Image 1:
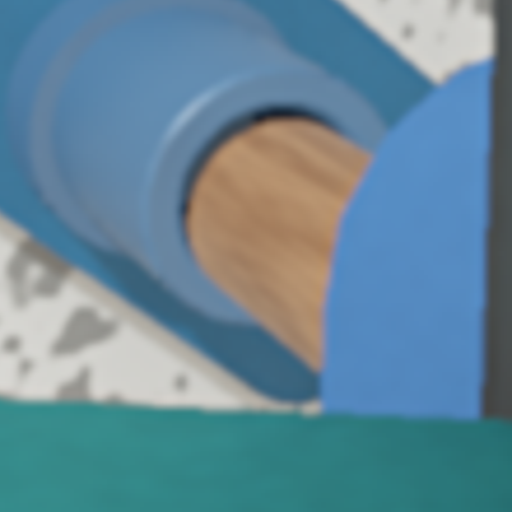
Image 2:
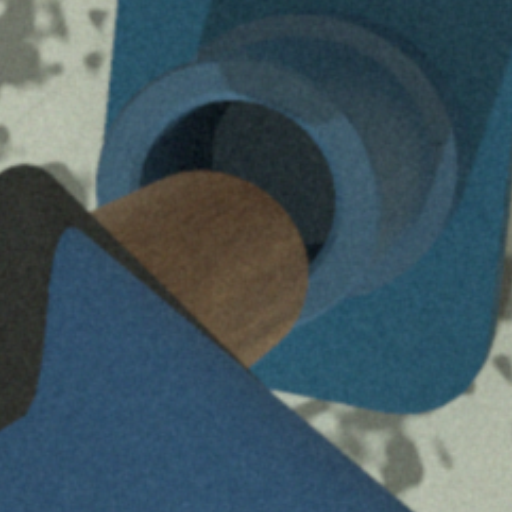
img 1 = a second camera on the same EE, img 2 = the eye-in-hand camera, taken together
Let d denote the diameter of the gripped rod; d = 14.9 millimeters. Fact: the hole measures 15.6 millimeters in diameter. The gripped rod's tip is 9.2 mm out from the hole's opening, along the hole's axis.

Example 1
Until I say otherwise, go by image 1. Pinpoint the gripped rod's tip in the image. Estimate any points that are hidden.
(274, 207)
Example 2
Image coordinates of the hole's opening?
(275, 198)
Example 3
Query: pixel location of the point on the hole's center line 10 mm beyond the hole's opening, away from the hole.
(320, 230)
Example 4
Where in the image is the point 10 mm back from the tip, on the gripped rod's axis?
(322, 241)
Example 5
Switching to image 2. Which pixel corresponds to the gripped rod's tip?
(211, 265)
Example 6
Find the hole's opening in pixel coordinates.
(233, 196)
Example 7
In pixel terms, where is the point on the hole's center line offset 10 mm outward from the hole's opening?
(204, 212)
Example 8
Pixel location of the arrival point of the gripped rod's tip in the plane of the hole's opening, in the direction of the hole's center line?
(237, 247)
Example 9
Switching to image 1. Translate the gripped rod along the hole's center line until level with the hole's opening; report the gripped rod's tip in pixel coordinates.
(235, 178)
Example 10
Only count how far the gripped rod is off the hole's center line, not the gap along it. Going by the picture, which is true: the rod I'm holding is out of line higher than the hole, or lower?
higher
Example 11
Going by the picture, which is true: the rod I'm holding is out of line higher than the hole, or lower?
higher
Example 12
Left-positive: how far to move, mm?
-3.5 mm
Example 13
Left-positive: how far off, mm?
3.5 mm
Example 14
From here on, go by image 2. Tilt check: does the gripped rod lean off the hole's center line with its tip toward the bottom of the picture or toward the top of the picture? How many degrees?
0°
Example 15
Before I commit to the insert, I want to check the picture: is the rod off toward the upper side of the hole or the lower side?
It's off toward the lower side in the picture.
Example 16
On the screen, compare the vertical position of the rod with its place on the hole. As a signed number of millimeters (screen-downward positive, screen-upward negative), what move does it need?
-4.2 mm
